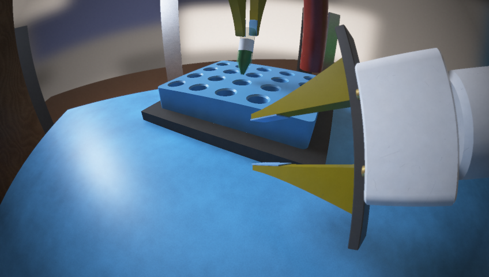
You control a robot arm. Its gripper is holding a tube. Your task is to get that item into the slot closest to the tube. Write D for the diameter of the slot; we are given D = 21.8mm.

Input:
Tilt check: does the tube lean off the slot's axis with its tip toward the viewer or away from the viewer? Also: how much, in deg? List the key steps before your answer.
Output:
If it were straight, the tube would be seen about 74° from end-on
It's seen about 94° from end-on
Its back end leans 94 - 74 = 20° away from the viewer, so its tip points toward the viewer
Answer: 20 degrees toward
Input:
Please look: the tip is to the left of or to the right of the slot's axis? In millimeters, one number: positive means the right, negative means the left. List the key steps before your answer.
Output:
Tip at (242, 74), slot at (241, 82)
Gap along the axis ≈ 8.9 mm
Pushed straight in, it lands at (242, 81)
Its miss has a component of 0.3 px to the right
Scale that way ≈ 0.76 px/mm
Offset = 0.3 / 0.76 = 0.4 mm
Answer: +0.4
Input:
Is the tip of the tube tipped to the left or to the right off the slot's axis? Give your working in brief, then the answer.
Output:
Tip at (242, 74)
50 mm back along its center line: (247, 38)
If it were straight, that would be at (243, 37)
The difference has a component of 4.6 px to the right
At about 0.78 px/mm, that's 4.6 / 0.78 = 5.9 mm
Its back end leans asin(5.9 / 50) = 7° that way, so its tip points to the left
Answer: Left
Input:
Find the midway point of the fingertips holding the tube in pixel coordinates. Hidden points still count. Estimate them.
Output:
(247, 36)
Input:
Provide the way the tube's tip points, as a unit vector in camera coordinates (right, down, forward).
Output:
[-0.13, 0.96, 0.26]
